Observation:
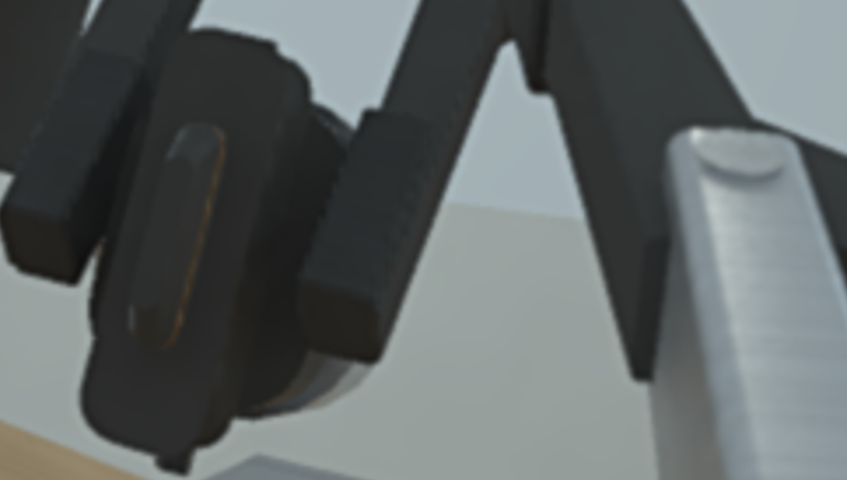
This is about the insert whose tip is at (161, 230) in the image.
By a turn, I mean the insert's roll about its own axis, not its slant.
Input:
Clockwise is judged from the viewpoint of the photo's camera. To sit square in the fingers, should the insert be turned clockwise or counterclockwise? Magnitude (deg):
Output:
Counterclockwise, 2 degrees
